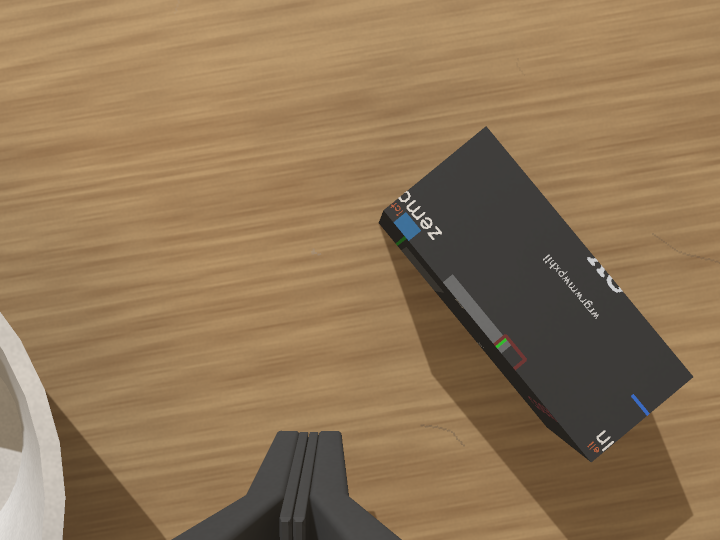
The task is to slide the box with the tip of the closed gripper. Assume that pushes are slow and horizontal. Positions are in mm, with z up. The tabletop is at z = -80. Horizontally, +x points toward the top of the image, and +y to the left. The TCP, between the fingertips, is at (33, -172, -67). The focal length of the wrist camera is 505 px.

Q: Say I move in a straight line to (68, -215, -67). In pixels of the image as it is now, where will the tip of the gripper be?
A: (506, 304)

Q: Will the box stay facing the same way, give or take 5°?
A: Yes

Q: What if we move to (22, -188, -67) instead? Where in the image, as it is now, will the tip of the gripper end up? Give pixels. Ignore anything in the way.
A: (384, 517)
